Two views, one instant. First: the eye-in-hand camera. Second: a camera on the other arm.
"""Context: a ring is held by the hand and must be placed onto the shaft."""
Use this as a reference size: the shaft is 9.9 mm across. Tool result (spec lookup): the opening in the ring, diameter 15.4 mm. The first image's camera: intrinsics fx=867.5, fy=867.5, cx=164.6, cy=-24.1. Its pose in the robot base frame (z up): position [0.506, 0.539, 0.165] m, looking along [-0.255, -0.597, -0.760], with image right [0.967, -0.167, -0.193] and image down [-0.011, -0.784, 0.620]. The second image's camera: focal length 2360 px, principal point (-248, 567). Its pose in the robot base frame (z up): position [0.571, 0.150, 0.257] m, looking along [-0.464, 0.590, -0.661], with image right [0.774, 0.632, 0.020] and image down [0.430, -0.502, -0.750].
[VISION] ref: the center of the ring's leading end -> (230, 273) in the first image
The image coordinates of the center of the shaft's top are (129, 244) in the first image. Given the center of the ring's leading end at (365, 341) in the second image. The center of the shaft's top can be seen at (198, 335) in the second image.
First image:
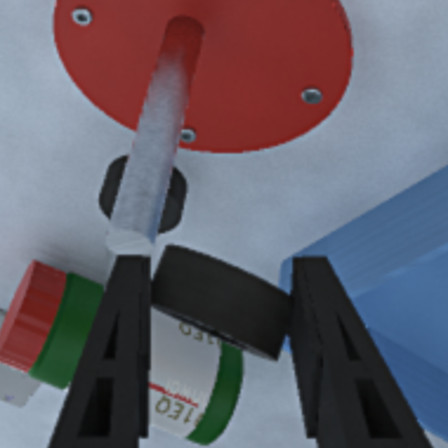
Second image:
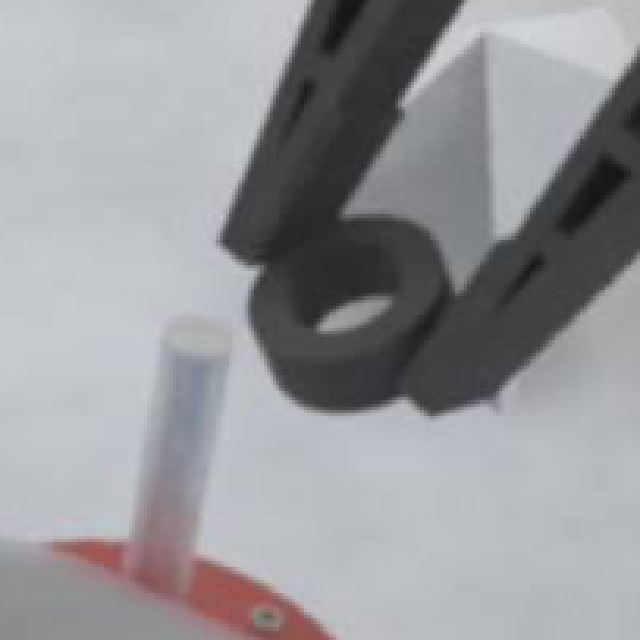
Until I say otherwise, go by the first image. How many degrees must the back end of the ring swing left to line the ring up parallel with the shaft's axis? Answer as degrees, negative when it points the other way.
-10

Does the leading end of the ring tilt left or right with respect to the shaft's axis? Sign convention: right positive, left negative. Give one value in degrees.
10

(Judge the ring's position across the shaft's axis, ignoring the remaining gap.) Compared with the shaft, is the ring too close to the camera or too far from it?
Too close

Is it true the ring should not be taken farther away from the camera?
No

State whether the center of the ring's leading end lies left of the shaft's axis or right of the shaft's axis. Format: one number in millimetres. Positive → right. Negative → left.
19.9

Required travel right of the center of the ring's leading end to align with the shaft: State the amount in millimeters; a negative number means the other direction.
-19.9

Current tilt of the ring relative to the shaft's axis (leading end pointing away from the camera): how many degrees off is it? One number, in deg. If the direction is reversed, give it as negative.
-26

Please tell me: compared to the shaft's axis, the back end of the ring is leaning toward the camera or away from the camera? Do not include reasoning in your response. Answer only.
Away
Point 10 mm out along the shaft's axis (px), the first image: (117, 289)
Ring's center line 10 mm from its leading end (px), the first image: (210, 328)
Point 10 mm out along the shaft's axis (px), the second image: (209, 274)
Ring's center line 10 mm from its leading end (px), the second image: (344, 289)
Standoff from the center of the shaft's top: 7.3 mm
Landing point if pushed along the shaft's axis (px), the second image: (354, 385)
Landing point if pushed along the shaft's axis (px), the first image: (235, 239)
